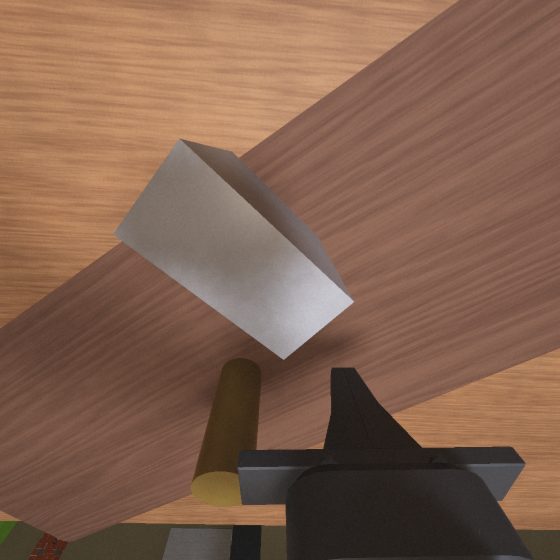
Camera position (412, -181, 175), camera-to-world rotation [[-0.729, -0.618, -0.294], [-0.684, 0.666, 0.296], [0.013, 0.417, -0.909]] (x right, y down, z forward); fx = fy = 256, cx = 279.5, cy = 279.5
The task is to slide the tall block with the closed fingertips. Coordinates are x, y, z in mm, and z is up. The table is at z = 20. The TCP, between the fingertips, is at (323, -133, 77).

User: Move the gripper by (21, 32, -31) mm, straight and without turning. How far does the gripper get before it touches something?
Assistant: All the way

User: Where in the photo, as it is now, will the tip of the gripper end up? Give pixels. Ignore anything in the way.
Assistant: (269, 345)

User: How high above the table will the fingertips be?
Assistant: 26 mm

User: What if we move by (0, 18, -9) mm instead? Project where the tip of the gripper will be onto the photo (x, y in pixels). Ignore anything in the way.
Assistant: (313, 378)

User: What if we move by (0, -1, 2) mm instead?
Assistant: (343, 373)

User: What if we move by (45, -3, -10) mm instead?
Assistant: (281, 304)

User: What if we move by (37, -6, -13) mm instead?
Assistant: (295, 307)

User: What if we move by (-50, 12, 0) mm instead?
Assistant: (383, 427)

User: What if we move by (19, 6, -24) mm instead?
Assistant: (302, 329)

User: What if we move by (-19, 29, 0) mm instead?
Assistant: (324, 418)
